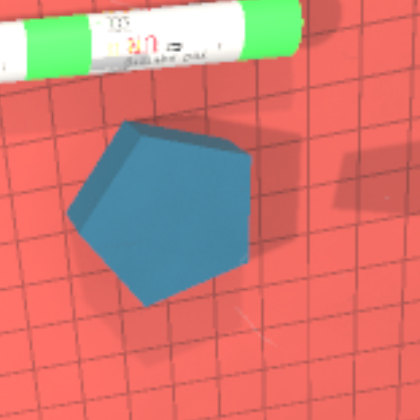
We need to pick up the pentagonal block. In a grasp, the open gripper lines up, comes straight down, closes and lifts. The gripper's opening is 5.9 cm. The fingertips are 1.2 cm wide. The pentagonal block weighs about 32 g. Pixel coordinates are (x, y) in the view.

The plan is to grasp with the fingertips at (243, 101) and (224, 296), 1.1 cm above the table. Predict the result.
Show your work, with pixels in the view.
Way in: clear.
The fingers overlap it by 1.0 cm from their tips.
Width at the pads: 3.6 cm
Once gripped, the pads press on it about 20° from head-on.
Weight: about 32 g
Center of mass: (163, 210), 2.0 cm horizontally from the middle of where it's gripped
The pads can hold that.
Answer: It's held firmly, and lifts cleanly.
